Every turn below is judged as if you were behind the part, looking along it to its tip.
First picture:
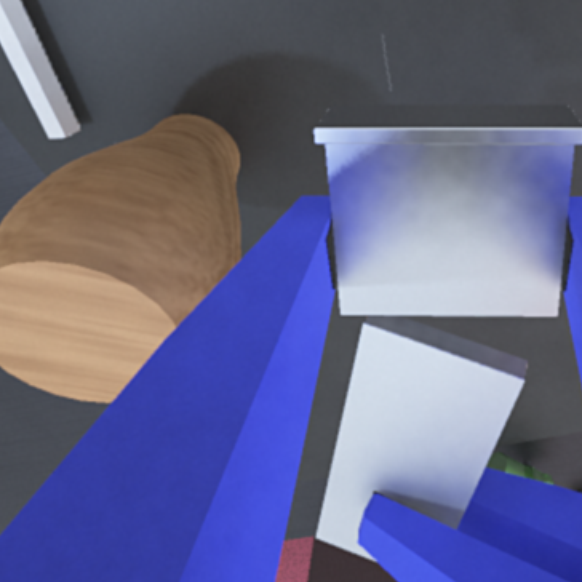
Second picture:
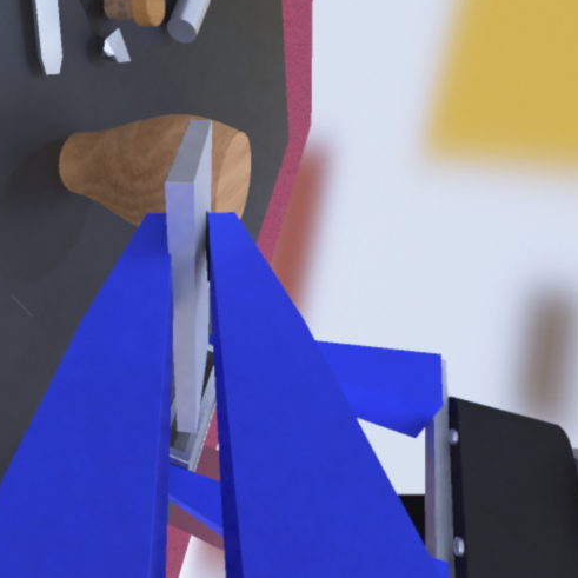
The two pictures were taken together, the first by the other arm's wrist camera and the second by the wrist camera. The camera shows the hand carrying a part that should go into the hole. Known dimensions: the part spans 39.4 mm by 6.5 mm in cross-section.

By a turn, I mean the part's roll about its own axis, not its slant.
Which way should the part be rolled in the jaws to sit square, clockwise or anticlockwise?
Anticlockwise
